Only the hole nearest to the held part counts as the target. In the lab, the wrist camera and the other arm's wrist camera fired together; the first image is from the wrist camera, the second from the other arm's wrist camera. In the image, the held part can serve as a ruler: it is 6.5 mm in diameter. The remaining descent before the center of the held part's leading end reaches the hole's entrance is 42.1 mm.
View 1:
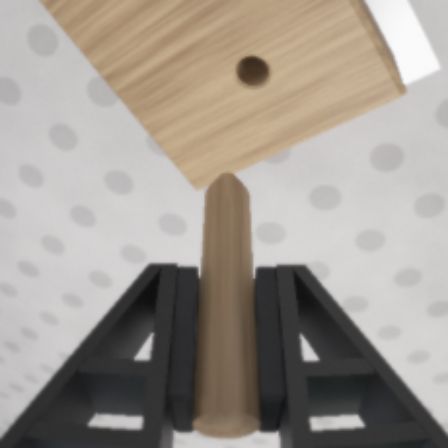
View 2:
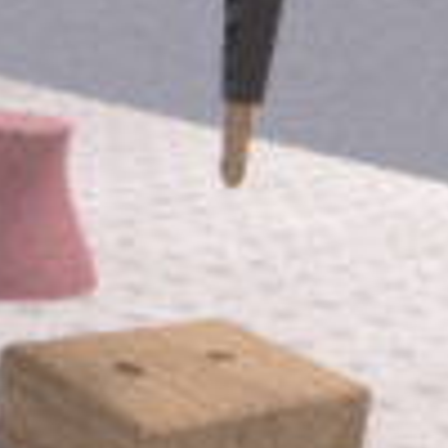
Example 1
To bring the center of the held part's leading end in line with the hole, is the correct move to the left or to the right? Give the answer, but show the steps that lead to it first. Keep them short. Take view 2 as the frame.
Tip at [231, 188], hole at [219, 355]
Gap along the axis ≈ 42.1 mm
Pushed straight in, it lands at [212, 353]
Its miss has a component of 7.7 px to the left
Scale that way ≈ 4.04 px/mm
Offset = 7.7 / 4.04 = 1.9 mm
Answer: Right
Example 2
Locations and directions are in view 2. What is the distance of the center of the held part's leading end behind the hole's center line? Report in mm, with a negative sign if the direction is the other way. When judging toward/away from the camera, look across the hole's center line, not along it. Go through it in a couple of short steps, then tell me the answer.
View 2: tip at [231, 188], hole at [219, 355]
View 1: tip at [227, 180], hole at [252, 72]
Let g be the gap along the axis, d the offset away from view 2's camera, and s the offset to the right in view 2
s ≈ -1.9 mm
In view 2 it looks 40.2 mm out along the axis: 0.95 g + 0.31 d = 40.2
In view 1 it looks 0.5 mm across the axis (right is positive): 0.99 d + 0.1 s = 0.5
Solving: g = 42.1 mm, d = 0.7 mm
Answer: +0.7
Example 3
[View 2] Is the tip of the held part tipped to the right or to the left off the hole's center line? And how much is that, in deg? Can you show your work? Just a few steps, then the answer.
Tip at [231, 188]
10 mm back along its center line: [235, 147]
If it were straight, that would be at [236, 147]
The difference has a component of 0.7 px to the left
At about 4.17 px/mm, that's 0.7 / 4.17 = 0.2 mm
Its rear end leans asin(0.2 / 10) = 1° that way, so its tip points to the right
Answer: 1 degree right
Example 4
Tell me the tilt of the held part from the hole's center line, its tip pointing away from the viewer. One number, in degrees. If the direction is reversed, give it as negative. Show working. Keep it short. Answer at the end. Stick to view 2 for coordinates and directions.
If it were straight, the held part would be seen about 79° from end-on
It's seen about 87° from end-on
Its rear end leans 87 - 79 = 8° away from the viewer, so its tip points toward the viewer
Answer: -8
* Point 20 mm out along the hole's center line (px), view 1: [240, 117]
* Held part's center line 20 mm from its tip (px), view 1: [226, 282]
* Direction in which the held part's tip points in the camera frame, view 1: [-0.01, -0.63, 0.78]
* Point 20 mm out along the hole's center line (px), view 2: [228, 278]
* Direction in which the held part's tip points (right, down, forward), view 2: [-0.10, 0.99, 0.07]
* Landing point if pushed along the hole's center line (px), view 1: [256, 64]
